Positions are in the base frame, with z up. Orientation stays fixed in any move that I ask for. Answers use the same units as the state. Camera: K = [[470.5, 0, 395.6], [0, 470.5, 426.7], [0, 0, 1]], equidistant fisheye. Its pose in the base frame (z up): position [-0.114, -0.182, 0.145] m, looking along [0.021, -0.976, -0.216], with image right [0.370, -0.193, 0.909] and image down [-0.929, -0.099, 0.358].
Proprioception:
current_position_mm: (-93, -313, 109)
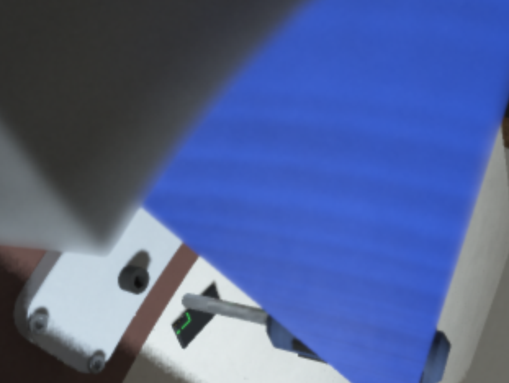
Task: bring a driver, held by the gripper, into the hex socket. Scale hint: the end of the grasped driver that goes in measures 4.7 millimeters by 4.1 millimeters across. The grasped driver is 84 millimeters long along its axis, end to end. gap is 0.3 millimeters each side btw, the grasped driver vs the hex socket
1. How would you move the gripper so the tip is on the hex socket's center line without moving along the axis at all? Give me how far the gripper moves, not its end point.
(1, 3, 0)
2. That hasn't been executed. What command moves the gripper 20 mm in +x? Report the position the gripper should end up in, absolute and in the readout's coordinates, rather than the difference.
(-73, -313, 109)
